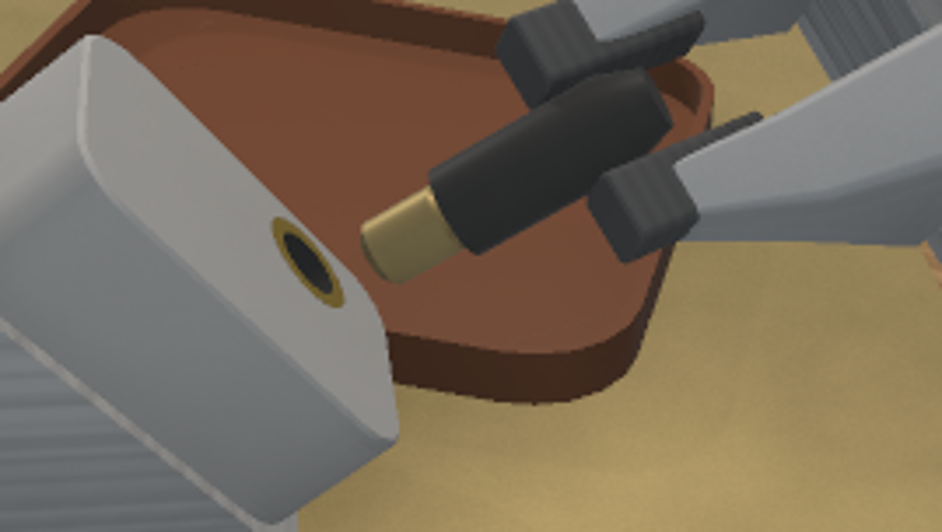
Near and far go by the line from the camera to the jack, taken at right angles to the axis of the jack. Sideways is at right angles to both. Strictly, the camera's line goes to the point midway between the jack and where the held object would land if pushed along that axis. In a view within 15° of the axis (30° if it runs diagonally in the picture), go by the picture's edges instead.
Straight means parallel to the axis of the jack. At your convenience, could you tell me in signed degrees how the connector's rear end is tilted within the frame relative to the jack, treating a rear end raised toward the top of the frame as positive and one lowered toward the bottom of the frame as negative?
-5°
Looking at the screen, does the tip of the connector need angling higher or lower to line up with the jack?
Lower
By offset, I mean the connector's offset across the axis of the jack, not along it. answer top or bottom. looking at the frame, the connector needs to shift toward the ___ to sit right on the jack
top
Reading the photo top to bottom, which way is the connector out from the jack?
Toward the bottom
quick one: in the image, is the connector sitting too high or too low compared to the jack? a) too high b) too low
b
